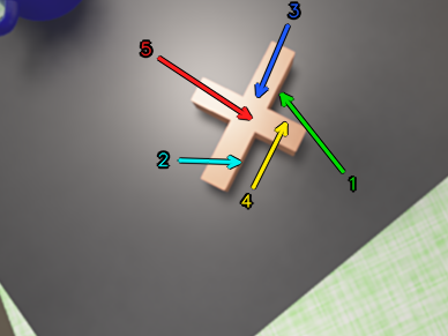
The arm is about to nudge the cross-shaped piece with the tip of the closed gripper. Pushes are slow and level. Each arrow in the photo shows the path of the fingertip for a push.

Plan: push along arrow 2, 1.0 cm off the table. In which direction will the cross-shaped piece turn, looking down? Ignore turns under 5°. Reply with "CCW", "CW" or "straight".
CCW
